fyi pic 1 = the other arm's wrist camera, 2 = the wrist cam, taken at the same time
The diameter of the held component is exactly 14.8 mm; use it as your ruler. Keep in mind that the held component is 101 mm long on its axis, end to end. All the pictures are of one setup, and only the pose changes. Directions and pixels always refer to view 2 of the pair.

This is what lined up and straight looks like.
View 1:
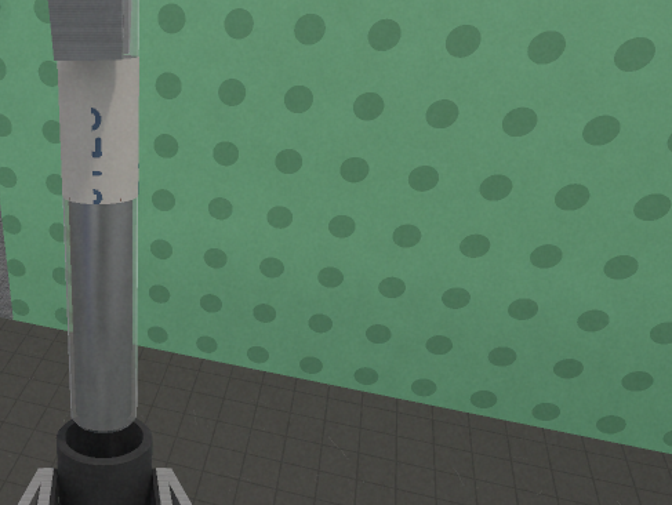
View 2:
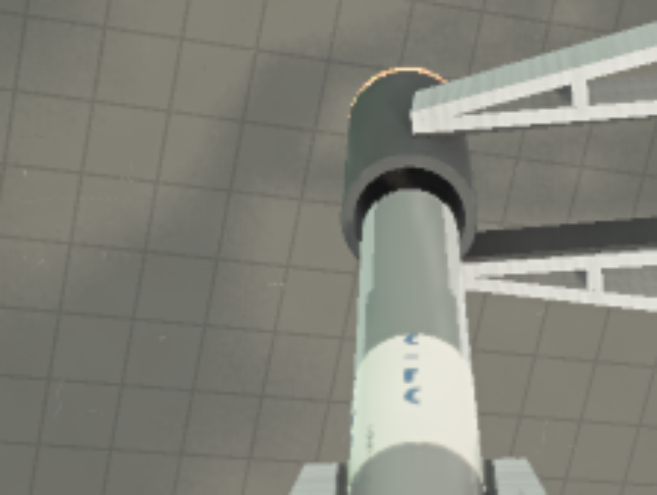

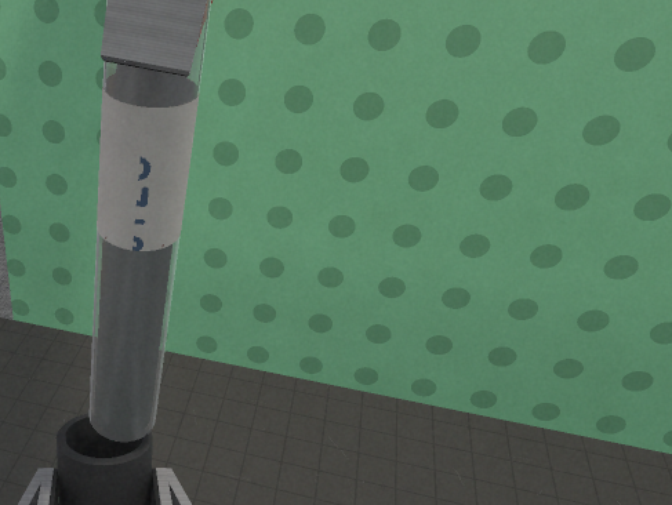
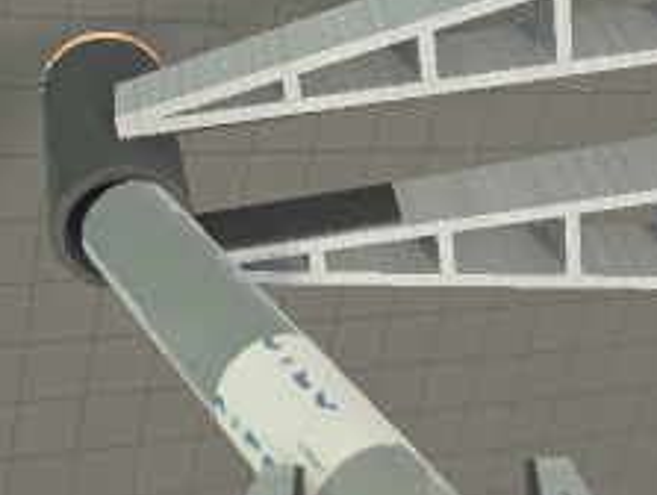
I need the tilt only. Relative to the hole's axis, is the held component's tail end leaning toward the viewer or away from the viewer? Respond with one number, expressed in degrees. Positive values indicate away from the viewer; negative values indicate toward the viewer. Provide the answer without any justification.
-5
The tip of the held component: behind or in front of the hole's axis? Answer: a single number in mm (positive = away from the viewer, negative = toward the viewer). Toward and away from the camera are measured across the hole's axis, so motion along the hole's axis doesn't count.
-4.1
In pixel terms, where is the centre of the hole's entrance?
(123, 230)
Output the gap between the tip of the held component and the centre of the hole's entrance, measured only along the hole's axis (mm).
5.0 mm
